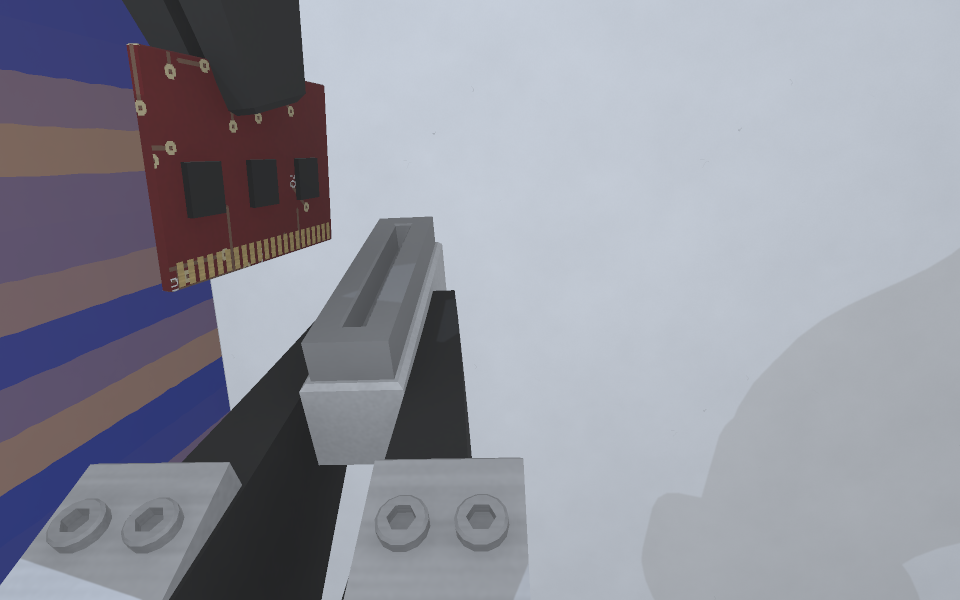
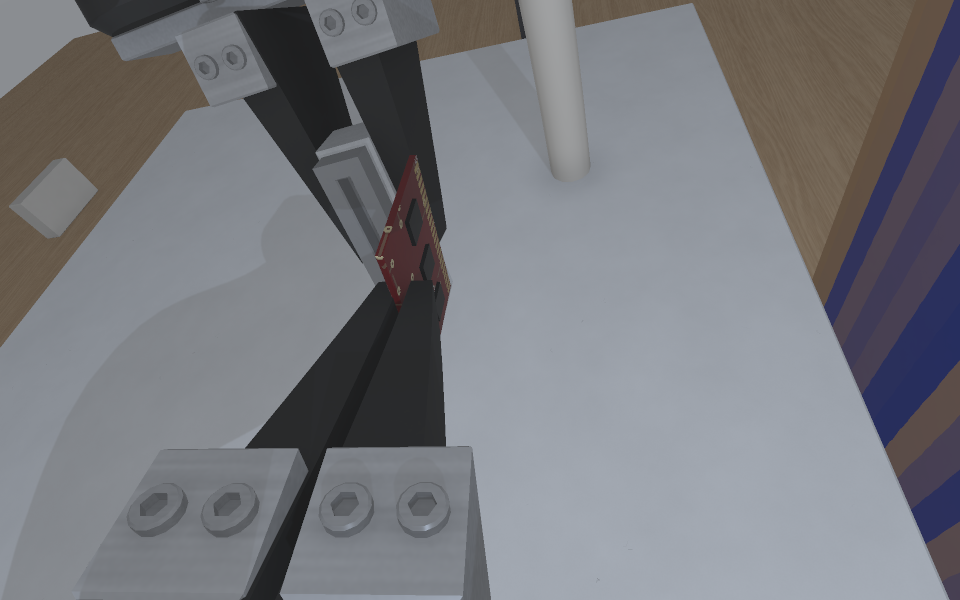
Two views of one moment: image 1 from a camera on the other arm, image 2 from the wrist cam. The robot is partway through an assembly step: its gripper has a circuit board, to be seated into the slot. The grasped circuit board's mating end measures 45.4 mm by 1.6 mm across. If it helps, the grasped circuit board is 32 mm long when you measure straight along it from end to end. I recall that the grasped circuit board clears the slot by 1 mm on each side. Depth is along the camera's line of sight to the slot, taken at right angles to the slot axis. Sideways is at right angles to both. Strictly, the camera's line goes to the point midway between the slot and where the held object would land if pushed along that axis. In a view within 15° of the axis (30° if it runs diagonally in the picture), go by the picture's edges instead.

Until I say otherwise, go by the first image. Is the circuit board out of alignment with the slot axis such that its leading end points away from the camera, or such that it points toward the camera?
toward
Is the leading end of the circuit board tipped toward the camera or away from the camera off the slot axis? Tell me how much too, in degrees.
9° toward
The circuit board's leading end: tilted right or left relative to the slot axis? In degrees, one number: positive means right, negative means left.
-8
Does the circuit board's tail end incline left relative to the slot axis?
no
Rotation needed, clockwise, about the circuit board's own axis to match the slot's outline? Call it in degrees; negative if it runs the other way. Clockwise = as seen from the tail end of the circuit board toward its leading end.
-11
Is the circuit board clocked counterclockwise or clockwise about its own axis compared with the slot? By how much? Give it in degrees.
11° clockwise
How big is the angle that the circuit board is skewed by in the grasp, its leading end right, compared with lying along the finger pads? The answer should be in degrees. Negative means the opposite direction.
-6
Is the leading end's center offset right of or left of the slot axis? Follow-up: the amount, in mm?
21 mm left
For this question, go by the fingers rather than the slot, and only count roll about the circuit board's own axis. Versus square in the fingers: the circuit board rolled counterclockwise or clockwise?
counterclockwise
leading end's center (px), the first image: [266, 259]
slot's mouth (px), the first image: [382, 264]
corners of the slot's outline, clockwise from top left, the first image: [395, 224], [410, 223], [364, 325], [341, 326]
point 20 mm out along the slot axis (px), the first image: [367, 161]
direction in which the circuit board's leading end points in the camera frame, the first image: [-0.04, 0.96, 0.29]
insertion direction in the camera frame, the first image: [0.05, 0.88, 0.46]
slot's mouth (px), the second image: [380, 253]
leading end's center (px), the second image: [433, 228]
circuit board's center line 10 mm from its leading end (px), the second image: [425, 255]
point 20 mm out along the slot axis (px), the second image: [361, 297]
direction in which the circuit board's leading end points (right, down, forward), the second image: [0.12, -0.78, 0.62]
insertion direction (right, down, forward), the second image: [0.10, -0.63, 0.77]
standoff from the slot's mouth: 5 mm
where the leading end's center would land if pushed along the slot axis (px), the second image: [435, 219]
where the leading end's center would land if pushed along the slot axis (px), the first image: [272, 282]
